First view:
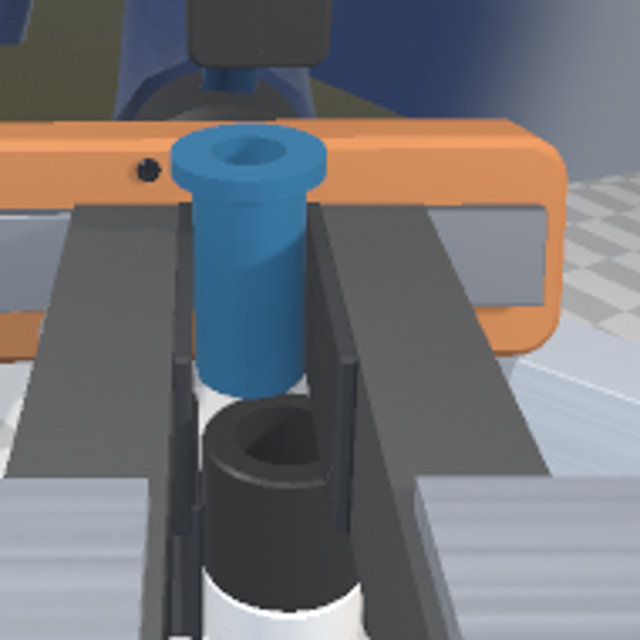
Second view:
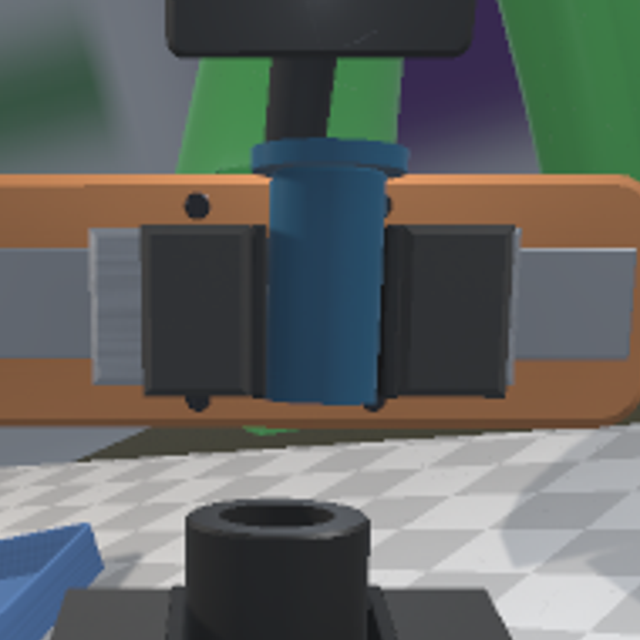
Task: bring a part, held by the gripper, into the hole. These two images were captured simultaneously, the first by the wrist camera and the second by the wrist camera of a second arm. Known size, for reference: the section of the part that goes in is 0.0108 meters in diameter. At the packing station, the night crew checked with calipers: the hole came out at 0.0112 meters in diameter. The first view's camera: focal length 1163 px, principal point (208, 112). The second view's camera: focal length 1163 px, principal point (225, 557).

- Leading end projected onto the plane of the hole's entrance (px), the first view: (249, 458)
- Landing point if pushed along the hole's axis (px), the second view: (317, 506)
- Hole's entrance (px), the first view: (286, 434)
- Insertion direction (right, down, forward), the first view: [0.00, 0.96, 0.30]
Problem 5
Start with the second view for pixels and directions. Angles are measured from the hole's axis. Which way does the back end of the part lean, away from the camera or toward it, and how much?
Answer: Away from the camera, 3 degrees.
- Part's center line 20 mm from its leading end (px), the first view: (248, 182)
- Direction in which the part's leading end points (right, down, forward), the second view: [-0.02, 0.98, 0.20]
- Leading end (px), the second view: (319, 400)
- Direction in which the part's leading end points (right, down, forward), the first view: [0.02, 0.94, 0.34]
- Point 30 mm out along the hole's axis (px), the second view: (280, 187)
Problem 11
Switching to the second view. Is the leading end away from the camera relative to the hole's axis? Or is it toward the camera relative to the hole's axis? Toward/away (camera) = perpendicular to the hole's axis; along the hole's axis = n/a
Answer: Away
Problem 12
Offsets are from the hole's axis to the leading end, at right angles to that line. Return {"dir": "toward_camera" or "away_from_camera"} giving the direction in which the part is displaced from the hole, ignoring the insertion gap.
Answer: {"dir": "away_from_camera"}
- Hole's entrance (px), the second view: (277, 515)
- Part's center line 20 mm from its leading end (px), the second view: (328, 186)
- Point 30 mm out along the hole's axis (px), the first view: (292, 167)
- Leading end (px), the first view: (250, 367)
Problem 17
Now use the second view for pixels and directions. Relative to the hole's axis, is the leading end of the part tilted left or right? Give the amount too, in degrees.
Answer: Left, 1°
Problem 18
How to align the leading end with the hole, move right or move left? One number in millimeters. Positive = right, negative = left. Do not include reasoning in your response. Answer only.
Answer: -3.9
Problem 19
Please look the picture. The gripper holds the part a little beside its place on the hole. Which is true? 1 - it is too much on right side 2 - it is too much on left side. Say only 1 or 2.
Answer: 1
